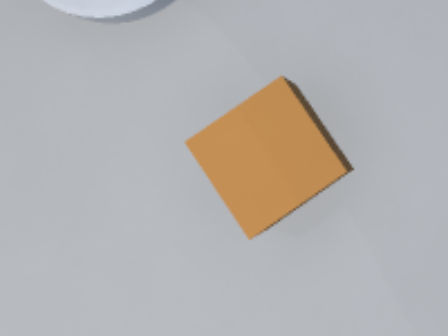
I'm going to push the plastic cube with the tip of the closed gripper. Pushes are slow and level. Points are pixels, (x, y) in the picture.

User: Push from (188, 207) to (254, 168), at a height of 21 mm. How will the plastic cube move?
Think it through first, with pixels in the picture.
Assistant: In the picture, it goes mostly right.
The center of mass is at (274, 156).
The push's line passes through the center of mass.
Pushing right, through the center of mass, slides it with almost no turn.
Answer: It slides along with almost no turn.
